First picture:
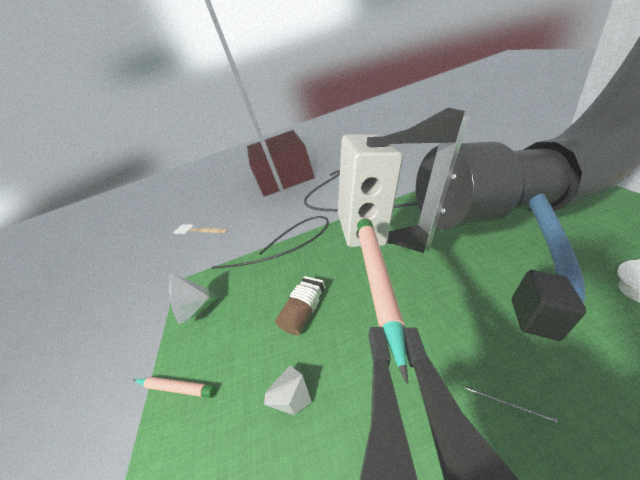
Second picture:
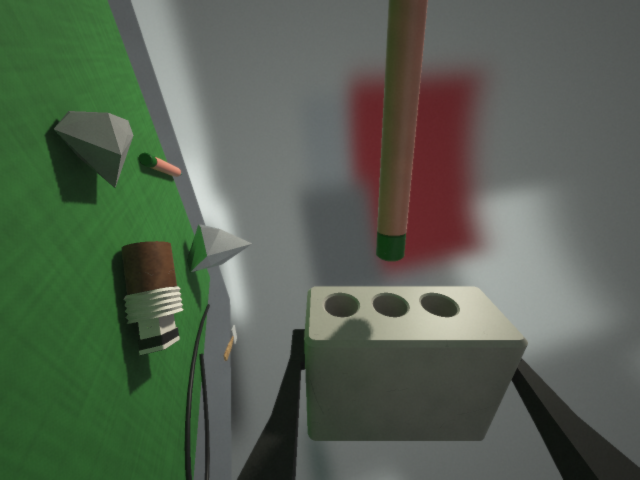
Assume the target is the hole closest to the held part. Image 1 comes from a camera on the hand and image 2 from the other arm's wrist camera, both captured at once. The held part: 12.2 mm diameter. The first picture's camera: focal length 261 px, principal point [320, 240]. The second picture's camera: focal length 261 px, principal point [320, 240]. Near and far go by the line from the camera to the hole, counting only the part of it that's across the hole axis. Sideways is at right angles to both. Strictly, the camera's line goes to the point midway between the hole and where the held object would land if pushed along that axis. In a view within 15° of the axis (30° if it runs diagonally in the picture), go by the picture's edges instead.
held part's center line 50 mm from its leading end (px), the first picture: [375, 266]
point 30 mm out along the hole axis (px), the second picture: [398, 244]
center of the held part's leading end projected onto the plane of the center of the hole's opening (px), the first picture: [359, 212]
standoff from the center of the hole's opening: 20.3 mm
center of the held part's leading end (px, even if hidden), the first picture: [364, 224]
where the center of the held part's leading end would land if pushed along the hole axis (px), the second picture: [384, 293]
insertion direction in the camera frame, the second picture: [0.00, 0.90, 0.43]
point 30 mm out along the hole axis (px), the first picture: [377, 229]
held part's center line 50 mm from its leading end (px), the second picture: [398, 135]
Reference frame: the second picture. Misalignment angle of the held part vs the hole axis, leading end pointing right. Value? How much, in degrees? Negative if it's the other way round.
3
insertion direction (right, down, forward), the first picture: [-0.08, -0.55, 0.83]
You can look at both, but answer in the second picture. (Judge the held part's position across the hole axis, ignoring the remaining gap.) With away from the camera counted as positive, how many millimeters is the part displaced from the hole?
7.1 mm
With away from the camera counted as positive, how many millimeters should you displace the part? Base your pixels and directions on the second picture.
-7.1 mm
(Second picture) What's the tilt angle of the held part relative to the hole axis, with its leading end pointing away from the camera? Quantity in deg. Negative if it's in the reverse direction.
-4
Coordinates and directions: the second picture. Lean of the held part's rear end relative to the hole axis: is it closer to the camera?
no
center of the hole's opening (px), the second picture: [390, 304]
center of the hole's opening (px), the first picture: [368, 211]
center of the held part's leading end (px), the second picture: [389, 256]
